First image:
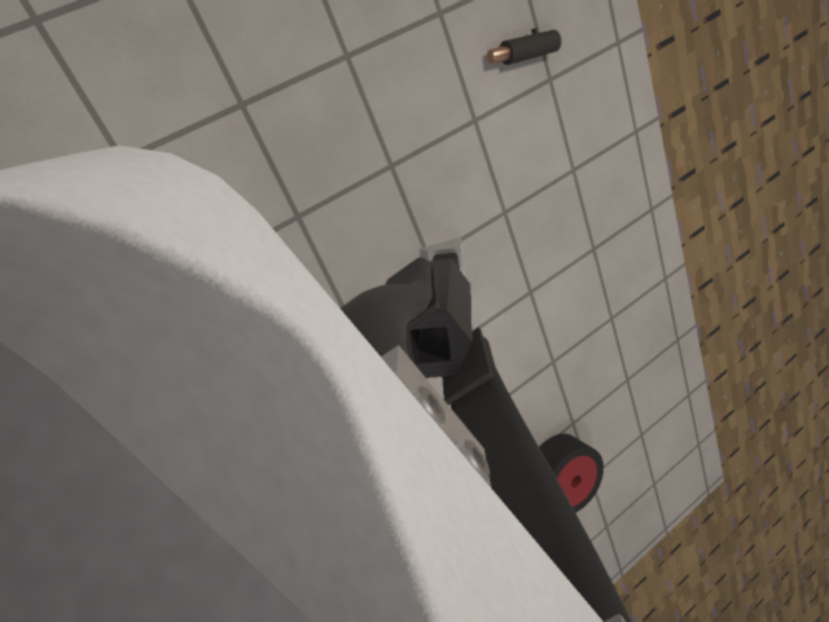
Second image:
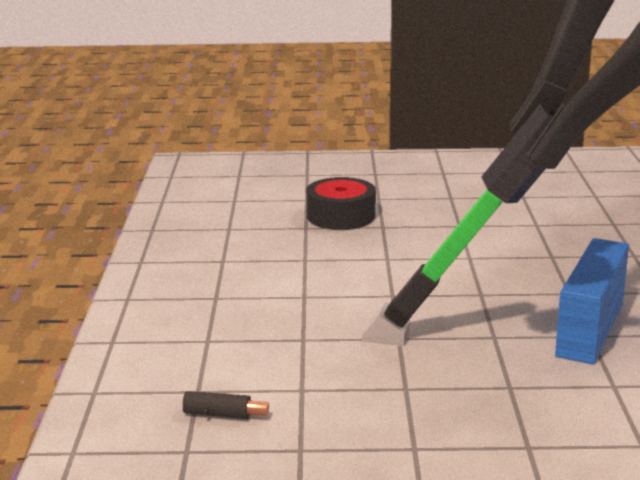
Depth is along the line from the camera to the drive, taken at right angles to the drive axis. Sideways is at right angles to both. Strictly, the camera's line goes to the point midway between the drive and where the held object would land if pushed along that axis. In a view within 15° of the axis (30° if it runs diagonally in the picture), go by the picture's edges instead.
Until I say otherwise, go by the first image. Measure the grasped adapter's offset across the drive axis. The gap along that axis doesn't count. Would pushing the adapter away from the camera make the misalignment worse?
No
